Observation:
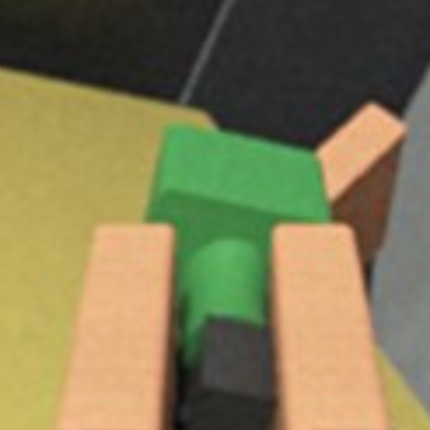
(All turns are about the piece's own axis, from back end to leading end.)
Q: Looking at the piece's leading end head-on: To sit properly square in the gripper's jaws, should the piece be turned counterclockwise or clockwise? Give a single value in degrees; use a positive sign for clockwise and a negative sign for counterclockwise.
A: +14
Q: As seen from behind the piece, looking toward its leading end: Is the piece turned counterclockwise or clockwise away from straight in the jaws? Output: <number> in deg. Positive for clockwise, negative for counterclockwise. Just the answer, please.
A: +14
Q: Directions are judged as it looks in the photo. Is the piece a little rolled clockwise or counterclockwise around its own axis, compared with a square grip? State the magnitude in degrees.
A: 14° clockwise
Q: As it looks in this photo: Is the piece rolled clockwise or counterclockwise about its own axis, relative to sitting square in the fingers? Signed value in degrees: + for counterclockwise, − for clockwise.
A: -14
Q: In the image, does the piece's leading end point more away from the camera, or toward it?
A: away
